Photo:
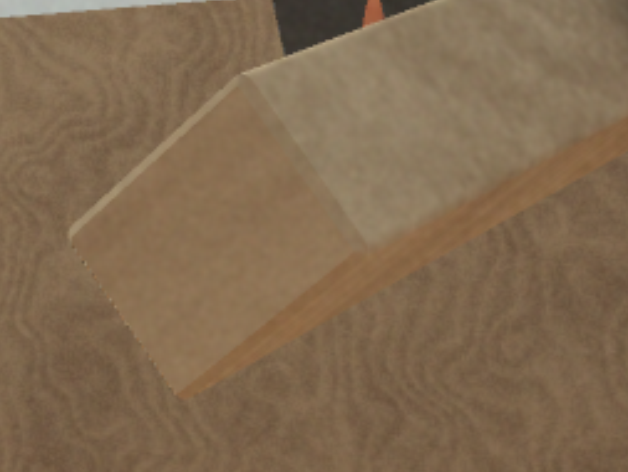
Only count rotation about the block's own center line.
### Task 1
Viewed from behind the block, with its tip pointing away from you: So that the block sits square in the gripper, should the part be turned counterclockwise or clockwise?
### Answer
counterclockwise
